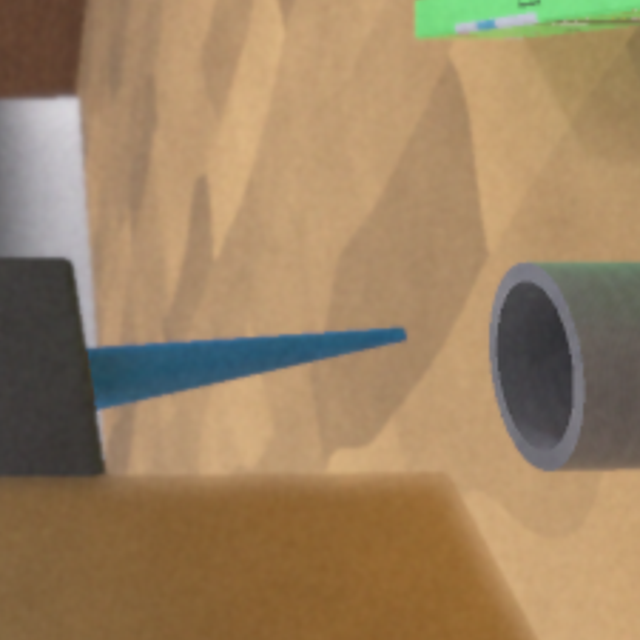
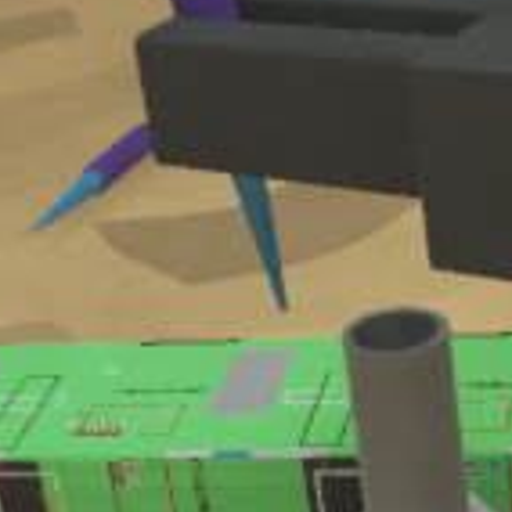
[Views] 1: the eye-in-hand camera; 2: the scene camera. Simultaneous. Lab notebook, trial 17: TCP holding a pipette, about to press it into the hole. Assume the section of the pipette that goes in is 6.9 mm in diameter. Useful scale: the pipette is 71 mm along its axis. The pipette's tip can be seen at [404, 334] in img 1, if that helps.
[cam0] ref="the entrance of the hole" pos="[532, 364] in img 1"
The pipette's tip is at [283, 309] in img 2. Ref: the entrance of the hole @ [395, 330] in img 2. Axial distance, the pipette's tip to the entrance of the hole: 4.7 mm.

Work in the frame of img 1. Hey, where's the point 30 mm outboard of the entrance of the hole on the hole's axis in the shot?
[178, 368]
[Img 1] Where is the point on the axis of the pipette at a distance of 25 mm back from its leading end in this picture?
[153, 370]
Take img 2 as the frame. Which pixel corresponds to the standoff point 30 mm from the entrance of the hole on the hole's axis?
[373, 153]
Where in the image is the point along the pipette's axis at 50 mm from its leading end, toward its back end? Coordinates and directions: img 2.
[209, 26]
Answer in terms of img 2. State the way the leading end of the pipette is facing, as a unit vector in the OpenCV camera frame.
[0.22, 0.83, 0.52]
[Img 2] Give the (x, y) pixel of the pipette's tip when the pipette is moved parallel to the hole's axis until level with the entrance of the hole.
[287, 335]
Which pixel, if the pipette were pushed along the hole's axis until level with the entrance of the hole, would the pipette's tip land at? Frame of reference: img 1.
[451, 333]
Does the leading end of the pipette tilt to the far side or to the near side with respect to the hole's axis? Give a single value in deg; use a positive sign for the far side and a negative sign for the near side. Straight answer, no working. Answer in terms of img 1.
-5
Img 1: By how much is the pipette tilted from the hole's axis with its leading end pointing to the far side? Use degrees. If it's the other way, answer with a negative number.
-5
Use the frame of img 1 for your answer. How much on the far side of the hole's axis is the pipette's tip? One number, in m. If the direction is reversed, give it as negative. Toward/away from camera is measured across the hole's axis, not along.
+0.0170
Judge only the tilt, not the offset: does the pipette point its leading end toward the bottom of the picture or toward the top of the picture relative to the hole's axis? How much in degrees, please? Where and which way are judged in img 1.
Up, 7°
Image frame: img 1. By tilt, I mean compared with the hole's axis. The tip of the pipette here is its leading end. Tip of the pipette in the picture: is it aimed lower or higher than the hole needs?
higher
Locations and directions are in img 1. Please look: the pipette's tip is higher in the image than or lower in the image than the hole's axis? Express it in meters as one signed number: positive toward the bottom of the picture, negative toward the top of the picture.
-0.0028
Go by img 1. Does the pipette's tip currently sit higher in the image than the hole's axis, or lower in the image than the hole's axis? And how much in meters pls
Higher, 0.0028 m
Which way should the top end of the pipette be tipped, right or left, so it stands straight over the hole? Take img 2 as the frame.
It should be tipped right.
